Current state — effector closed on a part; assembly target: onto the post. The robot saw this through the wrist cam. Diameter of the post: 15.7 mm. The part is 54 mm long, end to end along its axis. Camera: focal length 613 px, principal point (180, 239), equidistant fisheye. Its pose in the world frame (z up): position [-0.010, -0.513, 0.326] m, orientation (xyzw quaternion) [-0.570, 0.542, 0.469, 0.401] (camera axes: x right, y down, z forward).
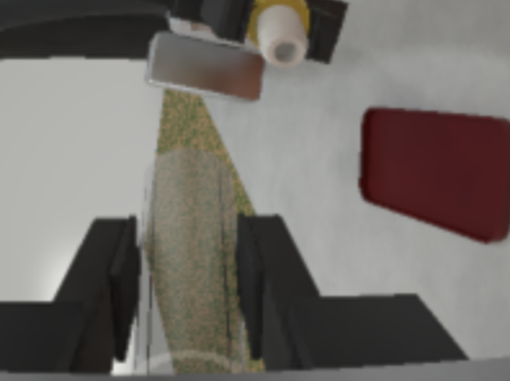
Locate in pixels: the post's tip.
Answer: (285, 52)
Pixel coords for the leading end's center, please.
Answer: (187, 180)
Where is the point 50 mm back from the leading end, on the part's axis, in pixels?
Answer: (189, 361)
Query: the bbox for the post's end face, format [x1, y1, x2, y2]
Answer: [266, 36, 304, 68]
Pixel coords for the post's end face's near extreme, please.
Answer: (284, 36)
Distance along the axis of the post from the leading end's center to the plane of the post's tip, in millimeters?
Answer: 59.4 mm
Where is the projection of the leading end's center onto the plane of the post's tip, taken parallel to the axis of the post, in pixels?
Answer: (185, 52)
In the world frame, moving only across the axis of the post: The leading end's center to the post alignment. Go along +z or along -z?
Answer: -z
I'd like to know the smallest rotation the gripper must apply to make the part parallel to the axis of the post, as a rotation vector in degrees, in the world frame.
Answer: [0, 0, 0]
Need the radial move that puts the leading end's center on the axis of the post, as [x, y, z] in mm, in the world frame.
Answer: [-0.4, -8.2, -30.9]
